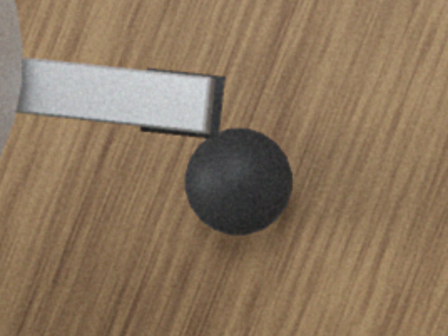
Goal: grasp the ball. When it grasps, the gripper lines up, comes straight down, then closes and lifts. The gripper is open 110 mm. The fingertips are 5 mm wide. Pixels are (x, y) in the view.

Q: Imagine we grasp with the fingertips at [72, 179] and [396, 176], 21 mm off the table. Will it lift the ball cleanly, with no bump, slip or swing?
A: Yes
